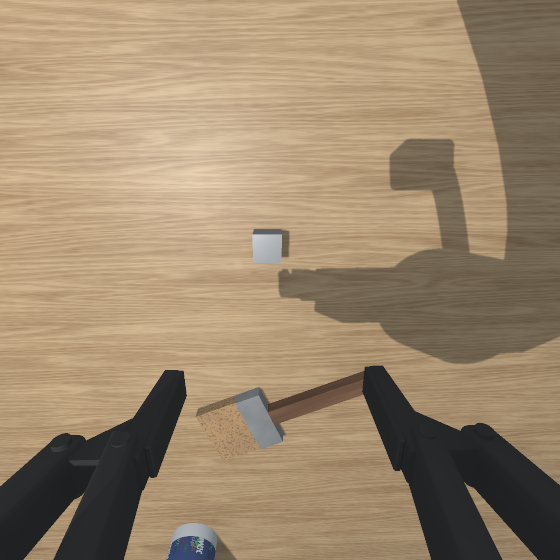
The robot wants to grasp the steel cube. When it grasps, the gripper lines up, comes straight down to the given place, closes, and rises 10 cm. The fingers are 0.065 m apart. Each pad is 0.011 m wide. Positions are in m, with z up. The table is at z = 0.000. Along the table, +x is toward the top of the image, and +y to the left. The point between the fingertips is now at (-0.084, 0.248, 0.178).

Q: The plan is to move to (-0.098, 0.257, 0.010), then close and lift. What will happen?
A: The fingers miss it, and close on air.
